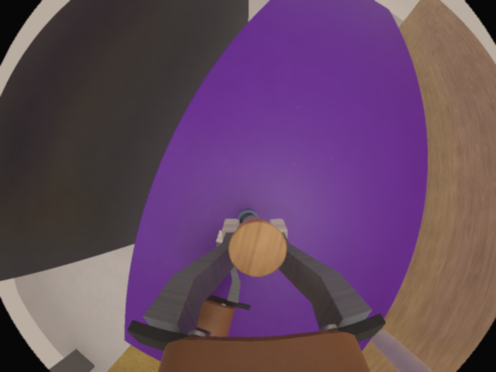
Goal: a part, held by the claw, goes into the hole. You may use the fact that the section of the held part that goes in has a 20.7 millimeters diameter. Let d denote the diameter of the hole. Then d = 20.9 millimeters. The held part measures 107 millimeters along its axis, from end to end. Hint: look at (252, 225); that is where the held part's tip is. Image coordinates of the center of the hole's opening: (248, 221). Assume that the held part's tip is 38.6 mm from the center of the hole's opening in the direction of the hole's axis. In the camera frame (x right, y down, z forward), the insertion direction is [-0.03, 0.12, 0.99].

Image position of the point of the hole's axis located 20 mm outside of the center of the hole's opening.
(248, 222)
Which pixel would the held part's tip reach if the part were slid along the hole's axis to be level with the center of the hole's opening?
(251, 221)
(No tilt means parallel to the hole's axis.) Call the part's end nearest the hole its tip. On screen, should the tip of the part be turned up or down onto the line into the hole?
up
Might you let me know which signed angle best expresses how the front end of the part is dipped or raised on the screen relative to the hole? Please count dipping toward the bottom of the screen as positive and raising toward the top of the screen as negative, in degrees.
+2°
